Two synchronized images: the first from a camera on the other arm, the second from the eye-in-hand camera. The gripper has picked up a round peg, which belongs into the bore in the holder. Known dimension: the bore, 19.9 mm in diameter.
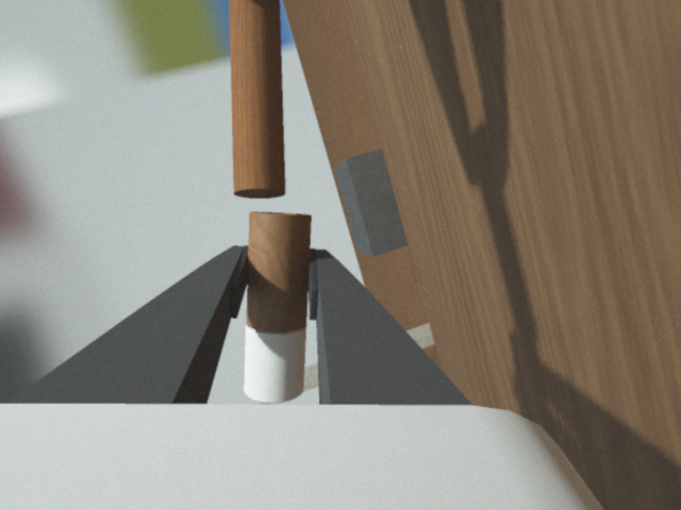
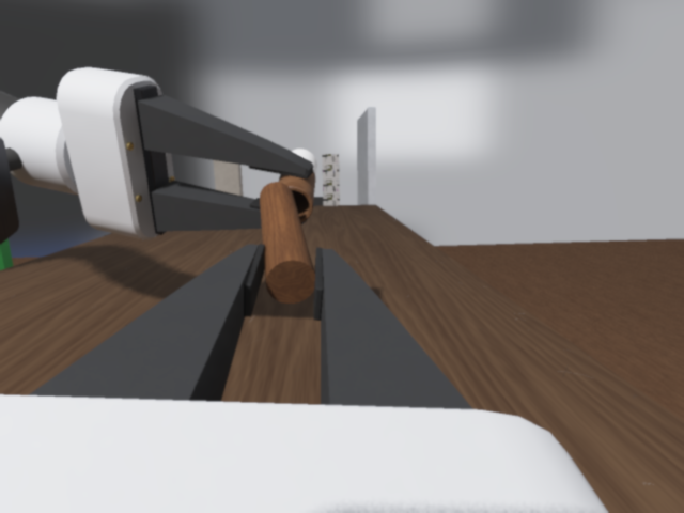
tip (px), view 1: (260, 194)
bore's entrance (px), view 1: (280, 213)
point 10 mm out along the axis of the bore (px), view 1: (281, 186)
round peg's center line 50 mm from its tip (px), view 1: (256, 59)
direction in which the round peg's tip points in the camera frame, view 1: [0.04, 1.00, -0.06]
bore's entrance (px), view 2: (292, 206)
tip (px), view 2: (276, 198)
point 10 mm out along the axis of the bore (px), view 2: (290, 213)
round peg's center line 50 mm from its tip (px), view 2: (283, 236)
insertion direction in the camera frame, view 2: [-0.01, -0.52, 0.85]
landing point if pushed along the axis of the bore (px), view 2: (277, 193)
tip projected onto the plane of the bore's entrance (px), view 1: (259, 212)
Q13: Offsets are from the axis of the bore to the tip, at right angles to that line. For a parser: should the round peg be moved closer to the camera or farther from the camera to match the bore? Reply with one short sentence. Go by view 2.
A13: It should be moved farther from the camera.
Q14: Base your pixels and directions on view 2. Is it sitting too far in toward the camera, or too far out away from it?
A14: Too far in toward the camera
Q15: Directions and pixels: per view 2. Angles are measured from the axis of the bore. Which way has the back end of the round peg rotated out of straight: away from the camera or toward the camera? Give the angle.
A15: Toward the camera, 6°
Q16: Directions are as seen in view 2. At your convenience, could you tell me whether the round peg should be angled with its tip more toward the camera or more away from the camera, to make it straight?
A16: Toward
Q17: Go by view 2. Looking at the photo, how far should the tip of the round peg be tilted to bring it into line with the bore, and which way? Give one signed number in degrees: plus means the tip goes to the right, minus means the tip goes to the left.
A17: 9°
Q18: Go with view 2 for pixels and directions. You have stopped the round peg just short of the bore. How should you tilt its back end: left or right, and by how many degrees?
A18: Left, 9°
